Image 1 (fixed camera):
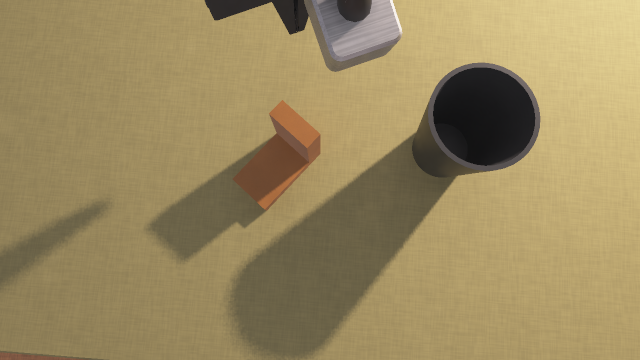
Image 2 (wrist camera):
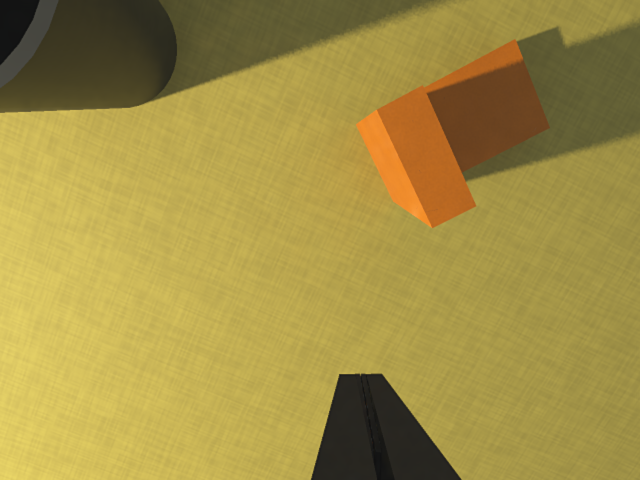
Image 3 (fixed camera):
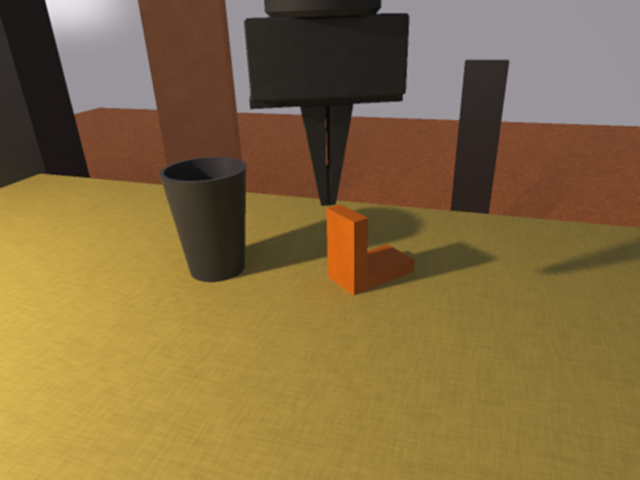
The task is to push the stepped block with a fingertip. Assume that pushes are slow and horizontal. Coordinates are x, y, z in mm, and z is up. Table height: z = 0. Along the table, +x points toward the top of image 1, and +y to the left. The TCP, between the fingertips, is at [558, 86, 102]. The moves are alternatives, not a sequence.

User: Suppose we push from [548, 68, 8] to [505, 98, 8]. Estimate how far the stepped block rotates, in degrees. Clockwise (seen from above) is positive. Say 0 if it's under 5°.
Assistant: -25

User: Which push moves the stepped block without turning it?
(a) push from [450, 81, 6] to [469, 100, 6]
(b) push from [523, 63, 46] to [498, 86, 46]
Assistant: (b)

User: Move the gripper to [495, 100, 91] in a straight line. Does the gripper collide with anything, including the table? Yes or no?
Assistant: No

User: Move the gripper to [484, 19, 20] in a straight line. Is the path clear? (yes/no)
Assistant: no
